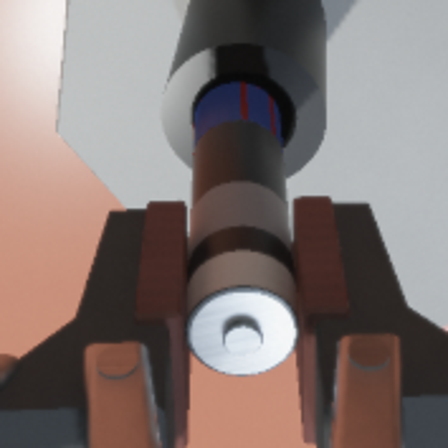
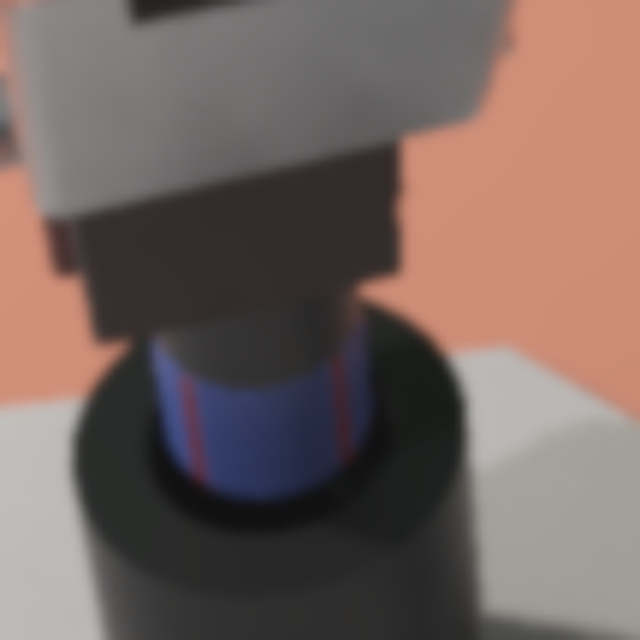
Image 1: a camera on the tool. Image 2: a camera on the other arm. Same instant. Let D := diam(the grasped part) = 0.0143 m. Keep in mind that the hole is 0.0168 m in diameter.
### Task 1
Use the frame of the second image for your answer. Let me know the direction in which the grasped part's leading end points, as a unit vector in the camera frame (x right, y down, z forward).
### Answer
[0.02, 0.78, 0.62]
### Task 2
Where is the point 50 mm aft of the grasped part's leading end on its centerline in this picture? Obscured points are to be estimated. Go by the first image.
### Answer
(242, 334)
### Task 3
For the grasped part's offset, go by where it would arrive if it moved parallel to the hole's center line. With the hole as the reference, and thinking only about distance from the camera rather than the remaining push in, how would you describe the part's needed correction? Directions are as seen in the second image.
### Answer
Closer to the camera
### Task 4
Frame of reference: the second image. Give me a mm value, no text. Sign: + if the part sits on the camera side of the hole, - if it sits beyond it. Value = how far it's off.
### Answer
-1
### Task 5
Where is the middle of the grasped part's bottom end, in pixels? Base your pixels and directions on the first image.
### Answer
(237, 118)
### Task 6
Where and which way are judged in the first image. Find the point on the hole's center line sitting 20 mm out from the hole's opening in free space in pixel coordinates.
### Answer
(234, 188)
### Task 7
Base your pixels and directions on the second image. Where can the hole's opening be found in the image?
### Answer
(270, 432)
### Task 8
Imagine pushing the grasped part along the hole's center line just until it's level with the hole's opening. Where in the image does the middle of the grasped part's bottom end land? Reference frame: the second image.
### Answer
(270, 420)
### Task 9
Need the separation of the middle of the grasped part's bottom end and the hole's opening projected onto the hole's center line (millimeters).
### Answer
1 mm
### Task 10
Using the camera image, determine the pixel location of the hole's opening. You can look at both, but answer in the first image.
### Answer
(243, 117)
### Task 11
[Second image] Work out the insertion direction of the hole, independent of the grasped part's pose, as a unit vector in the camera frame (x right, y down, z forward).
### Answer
[0.04, 0.83, 0.55]
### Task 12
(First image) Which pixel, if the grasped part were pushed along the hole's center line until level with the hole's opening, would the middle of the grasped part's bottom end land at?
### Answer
(237, 116)
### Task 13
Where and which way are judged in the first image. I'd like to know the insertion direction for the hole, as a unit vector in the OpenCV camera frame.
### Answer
[0.06, -0.38, 0.92]
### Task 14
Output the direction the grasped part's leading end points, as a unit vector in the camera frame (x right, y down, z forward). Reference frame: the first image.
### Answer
[-0.03, -0.38, 0.92]
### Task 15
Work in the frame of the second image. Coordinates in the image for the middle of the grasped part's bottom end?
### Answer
(269, 413)
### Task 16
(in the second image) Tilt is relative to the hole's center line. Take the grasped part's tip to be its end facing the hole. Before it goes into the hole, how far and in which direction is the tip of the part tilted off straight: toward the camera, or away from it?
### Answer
5° away from the camera
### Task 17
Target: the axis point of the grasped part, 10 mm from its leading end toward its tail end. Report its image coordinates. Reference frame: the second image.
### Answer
(258, 323)
